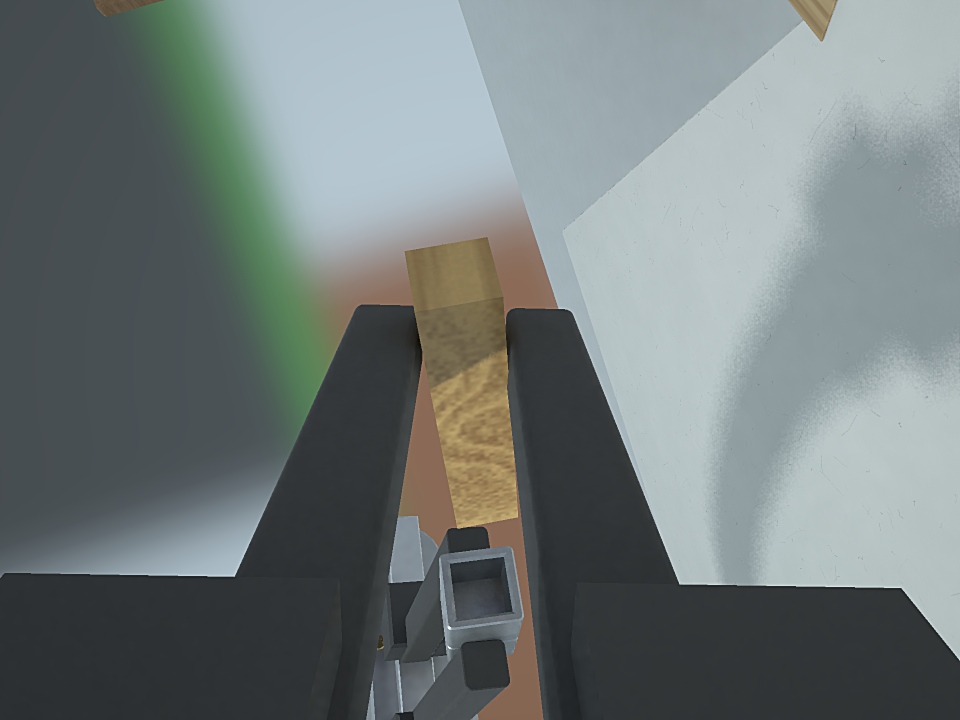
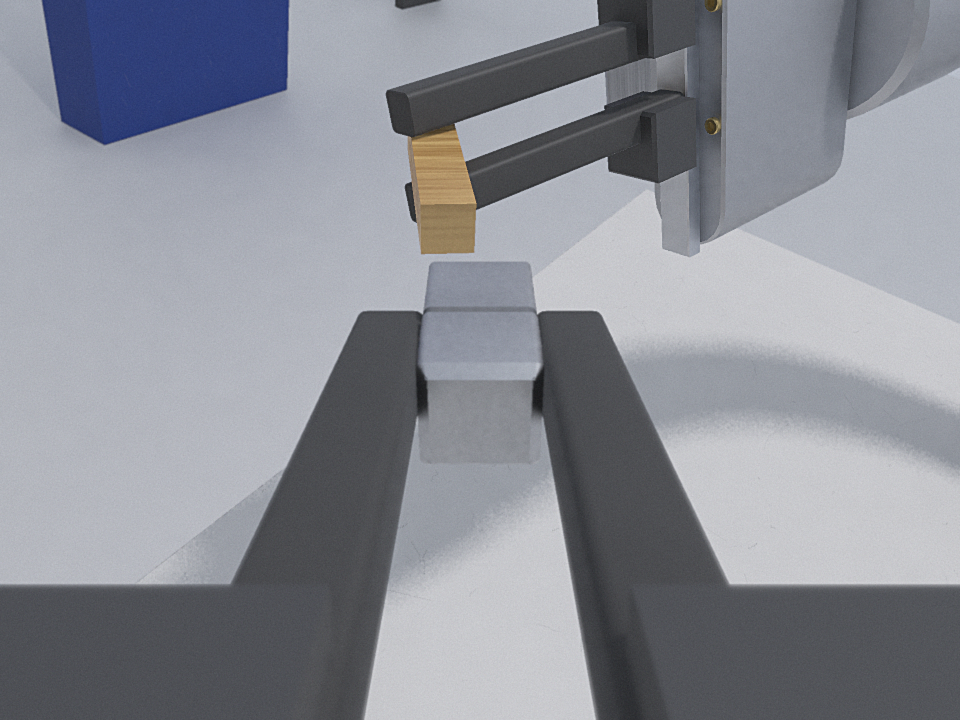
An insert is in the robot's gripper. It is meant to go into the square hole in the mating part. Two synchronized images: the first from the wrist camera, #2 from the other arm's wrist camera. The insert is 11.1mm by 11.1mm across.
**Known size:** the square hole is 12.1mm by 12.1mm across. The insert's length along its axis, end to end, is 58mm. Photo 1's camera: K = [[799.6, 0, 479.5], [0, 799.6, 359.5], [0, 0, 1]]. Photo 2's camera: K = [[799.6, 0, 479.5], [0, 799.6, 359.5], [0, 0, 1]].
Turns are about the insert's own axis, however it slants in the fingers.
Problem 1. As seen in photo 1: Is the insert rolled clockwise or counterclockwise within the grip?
counterclockwise
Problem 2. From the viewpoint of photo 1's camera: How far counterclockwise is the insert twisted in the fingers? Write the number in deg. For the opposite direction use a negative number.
+10
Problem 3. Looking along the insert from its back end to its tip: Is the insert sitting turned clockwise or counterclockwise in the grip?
counterclockwise
